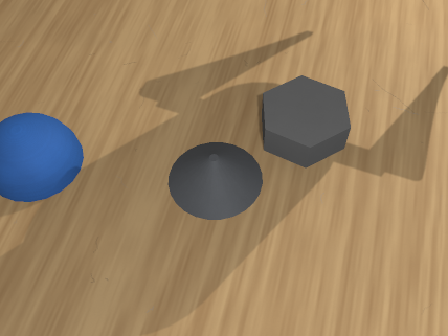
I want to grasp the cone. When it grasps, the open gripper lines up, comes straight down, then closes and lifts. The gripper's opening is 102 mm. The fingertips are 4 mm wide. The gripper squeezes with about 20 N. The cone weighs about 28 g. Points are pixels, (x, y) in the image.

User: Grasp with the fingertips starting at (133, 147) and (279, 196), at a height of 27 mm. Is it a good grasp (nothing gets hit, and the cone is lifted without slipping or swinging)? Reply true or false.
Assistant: false
